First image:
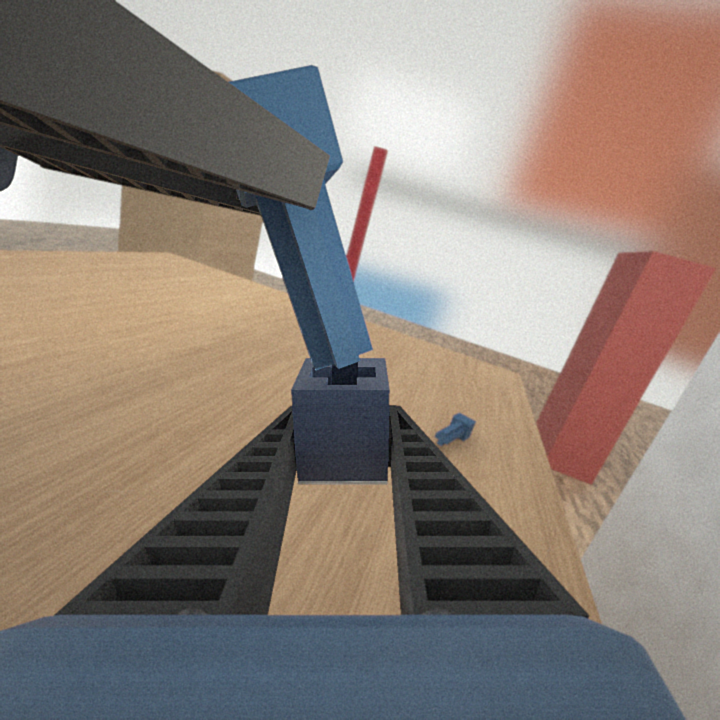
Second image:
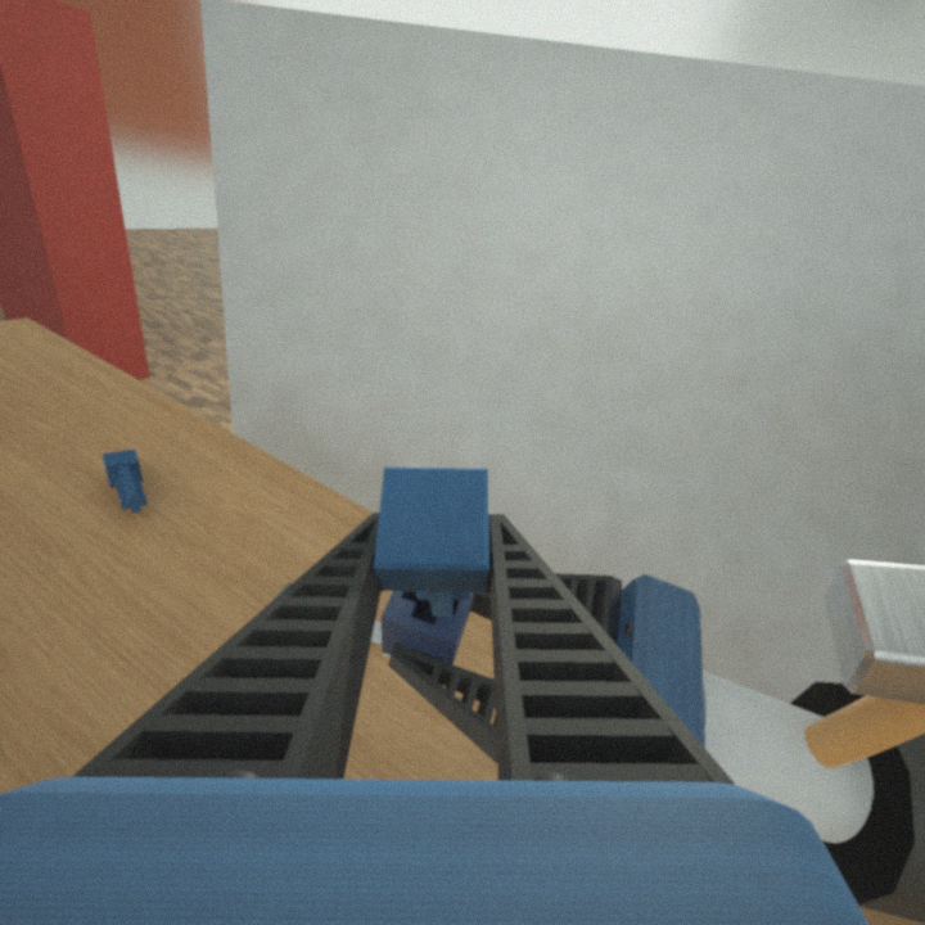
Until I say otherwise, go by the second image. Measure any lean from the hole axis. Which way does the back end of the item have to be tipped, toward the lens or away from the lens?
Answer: Away from the lens

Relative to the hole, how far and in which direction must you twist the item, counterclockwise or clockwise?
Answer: Twist it 17° clockwise.

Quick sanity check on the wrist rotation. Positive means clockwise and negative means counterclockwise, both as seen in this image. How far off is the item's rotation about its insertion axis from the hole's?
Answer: -17°

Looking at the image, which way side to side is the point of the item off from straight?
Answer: Right

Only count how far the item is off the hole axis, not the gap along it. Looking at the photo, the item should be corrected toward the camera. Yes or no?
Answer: No

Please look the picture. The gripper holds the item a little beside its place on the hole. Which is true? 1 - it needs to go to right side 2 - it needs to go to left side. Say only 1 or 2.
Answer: 2

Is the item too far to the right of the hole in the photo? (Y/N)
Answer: Y

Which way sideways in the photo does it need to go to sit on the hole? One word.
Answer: left
